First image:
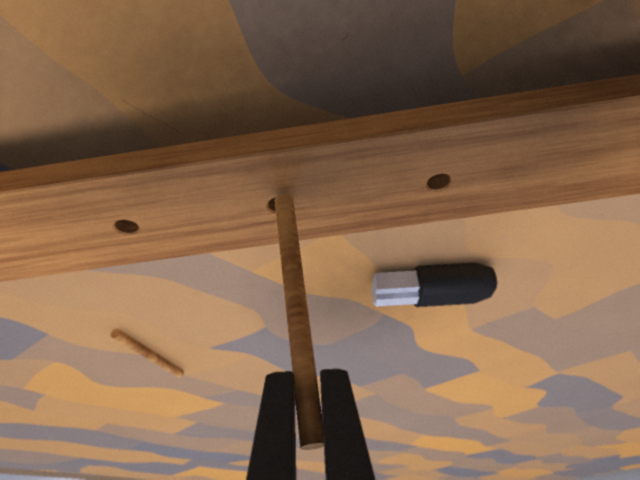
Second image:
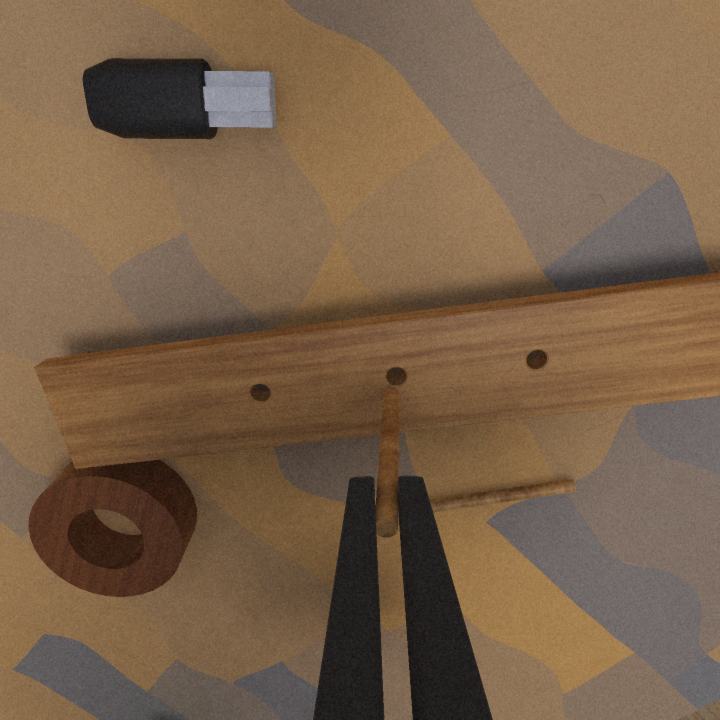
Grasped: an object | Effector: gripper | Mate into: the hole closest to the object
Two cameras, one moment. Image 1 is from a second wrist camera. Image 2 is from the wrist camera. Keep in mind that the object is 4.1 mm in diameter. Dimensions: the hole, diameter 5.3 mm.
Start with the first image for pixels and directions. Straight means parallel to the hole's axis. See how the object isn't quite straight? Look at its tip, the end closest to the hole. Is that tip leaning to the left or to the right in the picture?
Left

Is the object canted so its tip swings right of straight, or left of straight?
Left

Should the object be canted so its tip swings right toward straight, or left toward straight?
Right

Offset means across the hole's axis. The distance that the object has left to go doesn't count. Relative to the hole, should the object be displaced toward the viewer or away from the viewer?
Away from the viewer

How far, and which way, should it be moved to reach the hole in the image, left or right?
1.1 mm left

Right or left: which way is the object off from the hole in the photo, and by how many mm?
Right, 1.1 mm
